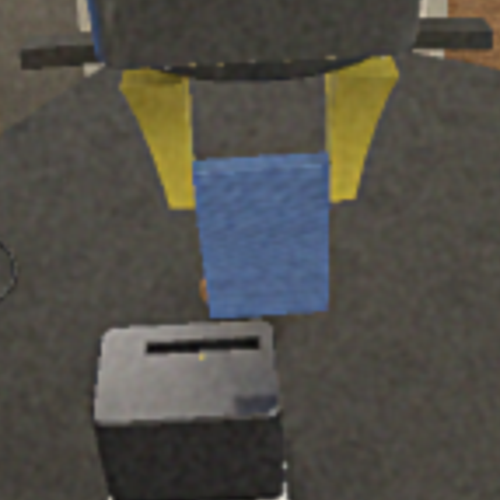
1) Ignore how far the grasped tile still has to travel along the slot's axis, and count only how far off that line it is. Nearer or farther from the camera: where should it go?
farther
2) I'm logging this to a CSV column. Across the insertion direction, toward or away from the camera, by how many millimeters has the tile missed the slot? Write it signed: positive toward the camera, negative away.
4.3
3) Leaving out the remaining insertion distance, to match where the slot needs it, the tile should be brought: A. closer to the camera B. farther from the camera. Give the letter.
B
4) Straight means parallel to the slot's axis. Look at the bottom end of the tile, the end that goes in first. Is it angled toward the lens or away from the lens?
away
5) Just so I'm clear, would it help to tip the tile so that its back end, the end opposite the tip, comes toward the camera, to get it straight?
No
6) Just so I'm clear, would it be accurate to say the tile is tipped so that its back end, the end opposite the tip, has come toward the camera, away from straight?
Yes
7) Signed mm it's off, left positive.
-23.1 mm
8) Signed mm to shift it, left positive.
23.1 mm
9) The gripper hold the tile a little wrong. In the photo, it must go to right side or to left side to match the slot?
Left side
